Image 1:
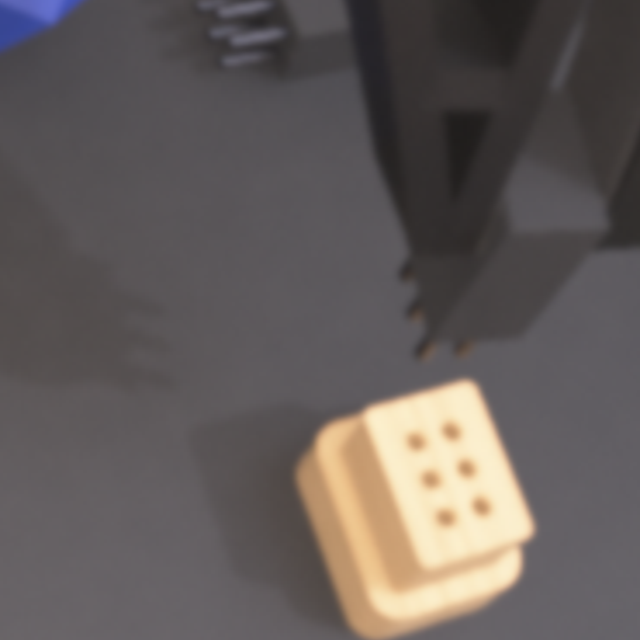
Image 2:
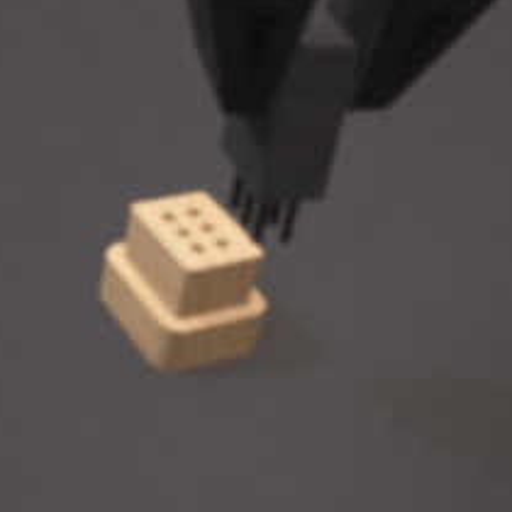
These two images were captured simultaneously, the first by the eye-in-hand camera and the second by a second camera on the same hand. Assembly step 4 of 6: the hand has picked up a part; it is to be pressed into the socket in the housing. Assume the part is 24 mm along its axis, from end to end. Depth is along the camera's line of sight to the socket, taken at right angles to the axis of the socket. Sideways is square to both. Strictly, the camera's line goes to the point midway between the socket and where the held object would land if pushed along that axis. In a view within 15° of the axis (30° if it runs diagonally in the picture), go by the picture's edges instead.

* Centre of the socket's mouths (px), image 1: [449, 472]
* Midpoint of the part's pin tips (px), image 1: [432, 313]
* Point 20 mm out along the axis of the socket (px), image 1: [542, 370]
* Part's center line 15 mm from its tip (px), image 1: [496, 222]
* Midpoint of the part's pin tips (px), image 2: [258, 223]
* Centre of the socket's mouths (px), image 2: [196, 229]
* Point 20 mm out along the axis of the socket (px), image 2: [225, 81]
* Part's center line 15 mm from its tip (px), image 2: [286, 103]
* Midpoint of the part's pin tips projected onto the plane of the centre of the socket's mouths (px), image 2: [244, 281]
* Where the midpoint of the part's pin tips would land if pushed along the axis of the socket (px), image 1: [401, 355]
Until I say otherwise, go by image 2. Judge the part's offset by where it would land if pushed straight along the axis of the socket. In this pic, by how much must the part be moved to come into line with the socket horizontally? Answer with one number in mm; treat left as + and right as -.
+7 mm
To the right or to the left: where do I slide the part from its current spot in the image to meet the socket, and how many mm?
To the left, 7 mm
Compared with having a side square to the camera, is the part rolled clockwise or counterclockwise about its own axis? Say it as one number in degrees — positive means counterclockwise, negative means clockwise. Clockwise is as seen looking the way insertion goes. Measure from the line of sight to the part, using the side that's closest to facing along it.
29
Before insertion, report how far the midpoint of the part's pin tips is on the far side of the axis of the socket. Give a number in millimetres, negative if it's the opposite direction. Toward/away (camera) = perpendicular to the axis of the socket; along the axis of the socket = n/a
-9
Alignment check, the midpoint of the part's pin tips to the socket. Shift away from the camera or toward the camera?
Away
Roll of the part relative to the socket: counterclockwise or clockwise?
Clockwise
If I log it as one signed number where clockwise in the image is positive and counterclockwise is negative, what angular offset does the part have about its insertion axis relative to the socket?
12°
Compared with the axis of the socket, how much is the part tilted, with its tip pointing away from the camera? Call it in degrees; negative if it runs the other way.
0
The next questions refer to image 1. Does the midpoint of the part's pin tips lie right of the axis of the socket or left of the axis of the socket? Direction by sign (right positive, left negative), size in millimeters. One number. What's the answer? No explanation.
-10
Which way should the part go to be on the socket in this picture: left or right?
right
